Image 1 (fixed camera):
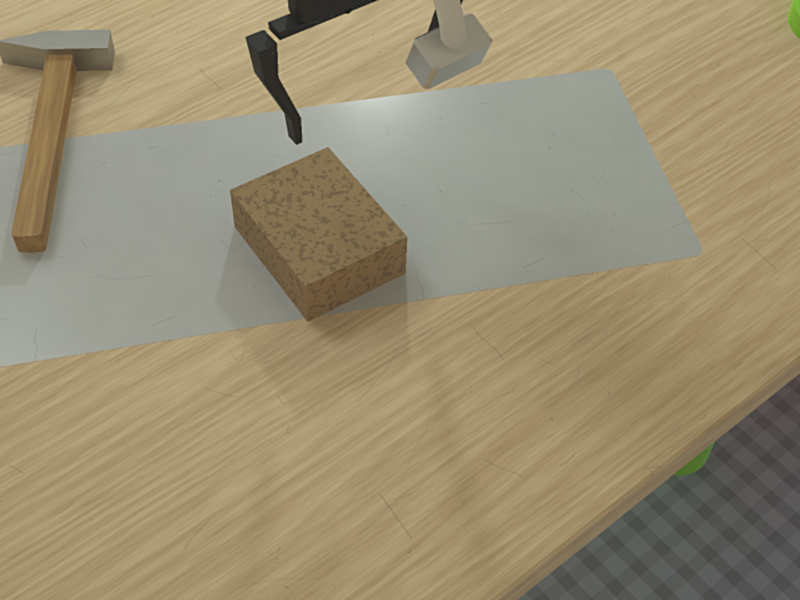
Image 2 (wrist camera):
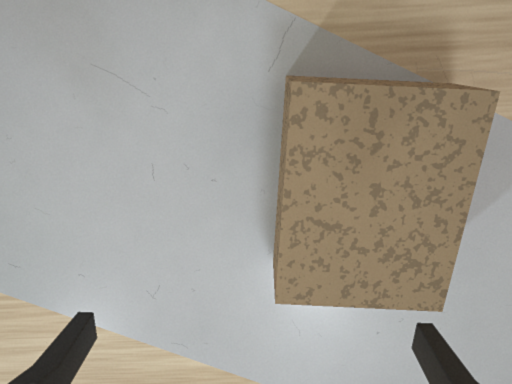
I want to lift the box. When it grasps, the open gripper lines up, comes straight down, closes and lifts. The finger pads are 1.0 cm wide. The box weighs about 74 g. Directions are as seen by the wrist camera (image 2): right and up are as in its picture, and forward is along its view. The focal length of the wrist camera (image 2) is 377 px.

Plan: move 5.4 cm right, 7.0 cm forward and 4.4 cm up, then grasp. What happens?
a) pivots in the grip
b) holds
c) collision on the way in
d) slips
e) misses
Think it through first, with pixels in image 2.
Open fingertips: [264, 185] and [462, 191]
Their height above the table: 0.8 cm
Way in: clear.
The fingers overlap it by 2.9 cm from their tips.
Width at the pads: 7.8 cm
Once gripped, the pads press on it head-on.
Weight: about 74 g
Center of mass: [364, 193], 0.2 cm horizontally from the middle of where it's gripped
The pads can hold that.
Answer: b

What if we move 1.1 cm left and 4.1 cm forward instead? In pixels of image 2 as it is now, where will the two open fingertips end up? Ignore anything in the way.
[110, 290] and [345, 298]

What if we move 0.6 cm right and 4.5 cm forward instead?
[154, 288] and [383, 295]

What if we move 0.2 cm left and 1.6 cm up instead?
[88, 275] and [406, 285]

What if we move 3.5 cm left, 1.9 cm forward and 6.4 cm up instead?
[22, 127] and [294, 135]

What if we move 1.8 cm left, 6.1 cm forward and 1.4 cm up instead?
[112, 249] and [321, 255]

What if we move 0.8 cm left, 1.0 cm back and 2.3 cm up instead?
[52, 256] and [399, 267]

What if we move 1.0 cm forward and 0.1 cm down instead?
[108, 319] and [400, 328]
